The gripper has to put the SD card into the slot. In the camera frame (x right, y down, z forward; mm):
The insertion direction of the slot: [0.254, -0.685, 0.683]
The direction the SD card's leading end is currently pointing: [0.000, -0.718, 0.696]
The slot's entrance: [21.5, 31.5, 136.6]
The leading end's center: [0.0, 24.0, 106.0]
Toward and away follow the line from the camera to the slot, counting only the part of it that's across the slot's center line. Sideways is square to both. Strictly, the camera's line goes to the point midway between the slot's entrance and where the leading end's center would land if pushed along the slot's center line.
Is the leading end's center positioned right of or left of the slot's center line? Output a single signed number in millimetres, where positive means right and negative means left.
-18
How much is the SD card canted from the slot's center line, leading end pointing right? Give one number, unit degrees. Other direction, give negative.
-14.8
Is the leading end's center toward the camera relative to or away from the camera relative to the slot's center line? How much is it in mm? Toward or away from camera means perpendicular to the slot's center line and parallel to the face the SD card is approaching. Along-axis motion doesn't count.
toward, 26 mm
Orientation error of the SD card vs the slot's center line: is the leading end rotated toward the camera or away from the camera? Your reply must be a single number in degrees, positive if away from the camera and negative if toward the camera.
+0.1
